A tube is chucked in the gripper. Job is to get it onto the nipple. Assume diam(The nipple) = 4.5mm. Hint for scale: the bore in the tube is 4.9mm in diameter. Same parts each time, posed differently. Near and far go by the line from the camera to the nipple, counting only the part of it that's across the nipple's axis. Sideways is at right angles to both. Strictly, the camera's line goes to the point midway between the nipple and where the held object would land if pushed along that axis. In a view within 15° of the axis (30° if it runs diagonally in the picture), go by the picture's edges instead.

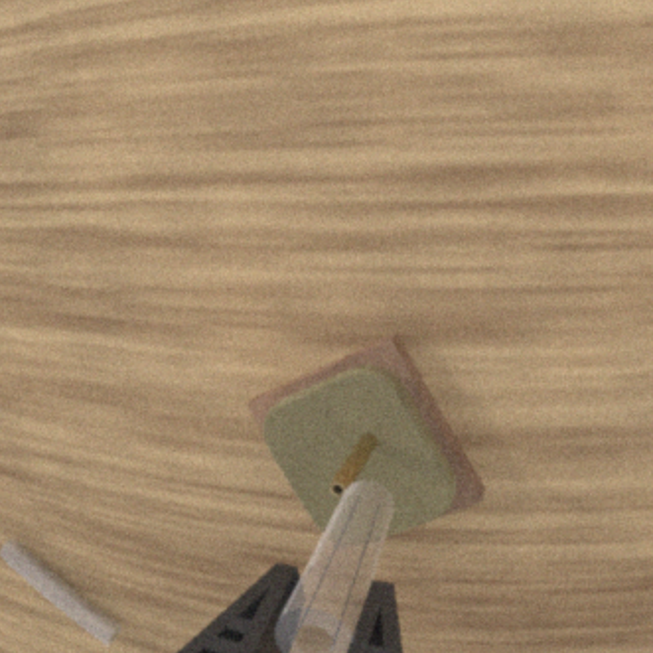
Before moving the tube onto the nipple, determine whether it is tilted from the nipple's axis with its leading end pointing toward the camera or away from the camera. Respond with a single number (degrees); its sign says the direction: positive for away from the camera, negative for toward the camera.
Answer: 11
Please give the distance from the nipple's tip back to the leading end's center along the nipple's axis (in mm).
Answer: 3.9

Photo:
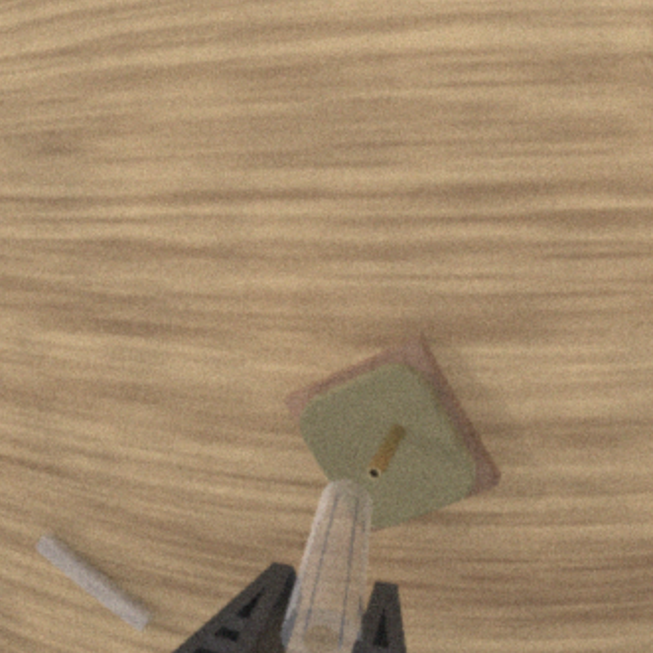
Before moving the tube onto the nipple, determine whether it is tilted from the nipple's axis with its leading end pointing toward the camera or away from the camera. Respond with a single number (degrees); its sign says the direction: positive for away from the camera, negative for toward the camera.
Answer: 14
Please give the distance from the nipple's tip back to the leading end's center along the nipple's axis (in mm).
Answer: 22.6

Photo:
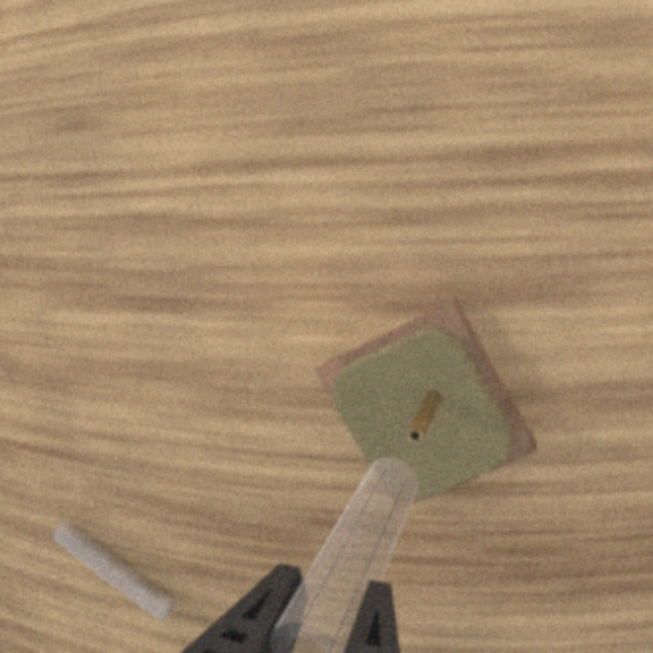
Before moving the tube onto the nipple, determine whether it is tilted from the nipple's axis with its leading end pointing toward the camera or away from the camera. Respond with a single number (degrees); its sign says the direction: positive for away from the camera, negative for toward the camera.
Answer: 0
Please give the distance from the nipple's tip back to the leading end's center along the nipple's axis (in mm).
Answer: 22.5

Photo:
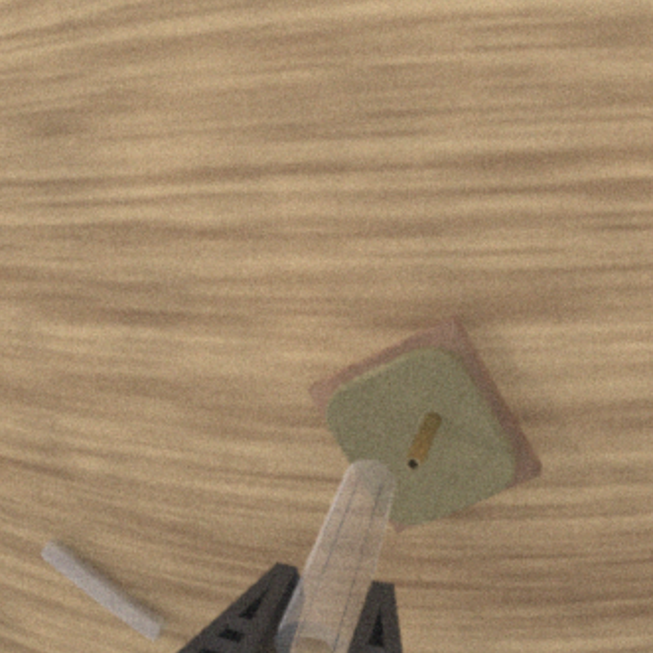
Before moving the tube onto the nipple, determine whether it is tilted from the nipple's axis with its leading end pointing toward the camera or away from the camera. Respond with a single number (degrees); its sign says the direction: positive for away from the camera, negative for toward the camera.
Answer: 4
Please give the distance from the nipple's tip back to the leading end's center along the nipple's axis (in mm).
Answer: 12.0

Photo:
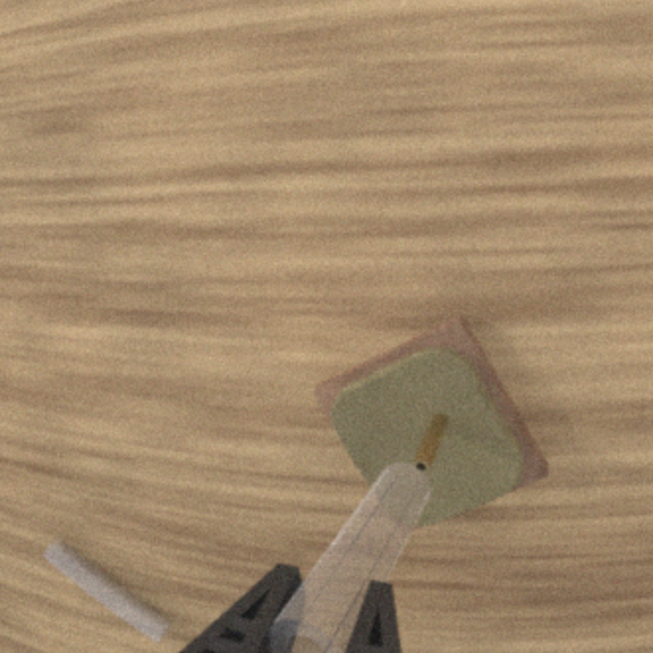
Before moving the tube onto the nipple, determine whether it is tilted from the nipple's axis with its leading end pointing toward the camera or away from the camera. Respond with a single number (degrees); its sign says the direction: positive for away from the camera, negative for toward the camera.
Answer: 1
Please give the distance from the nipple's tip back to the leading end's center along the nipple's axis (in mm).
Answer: 10.8

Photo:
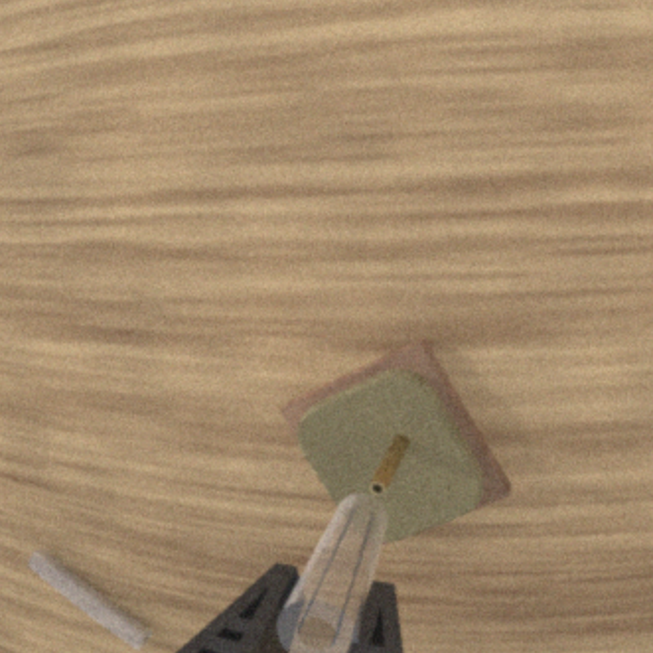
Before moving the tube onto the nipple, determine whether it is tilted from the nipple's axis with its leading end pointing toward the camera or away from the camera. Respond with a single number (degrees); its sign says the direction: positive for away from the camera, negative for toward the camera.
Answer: 16
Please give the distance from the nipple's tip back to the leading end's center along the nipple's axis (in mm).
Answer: 12.5

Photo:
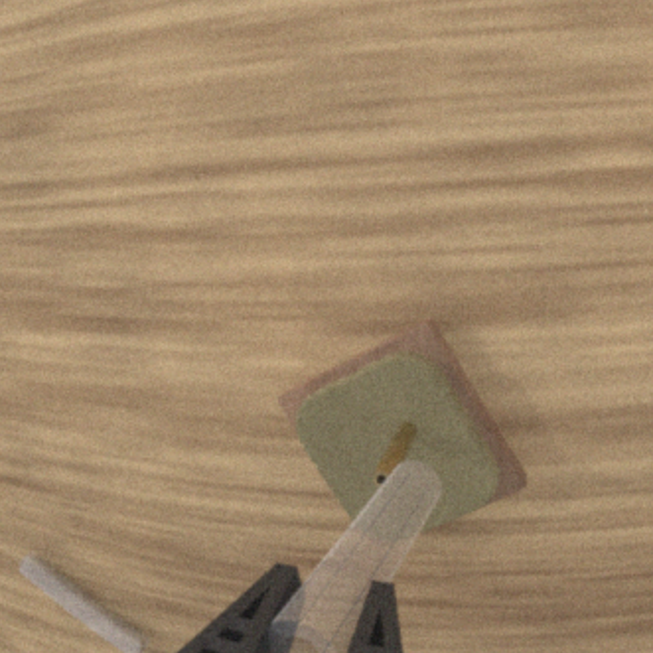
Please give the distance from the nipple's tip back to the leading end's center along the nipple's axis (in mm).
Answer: 0.7

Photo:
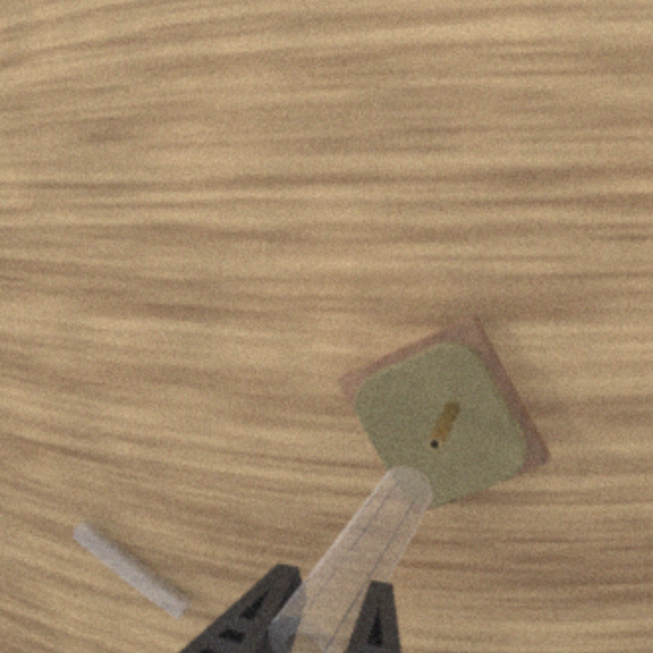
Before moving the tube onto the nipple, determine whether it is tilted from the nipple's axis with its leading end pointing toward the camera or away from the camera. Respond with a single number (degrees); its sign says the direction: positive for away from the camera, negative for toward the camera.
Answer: 1
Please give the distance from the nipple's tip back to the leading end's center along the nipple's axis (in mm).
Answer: 29.0
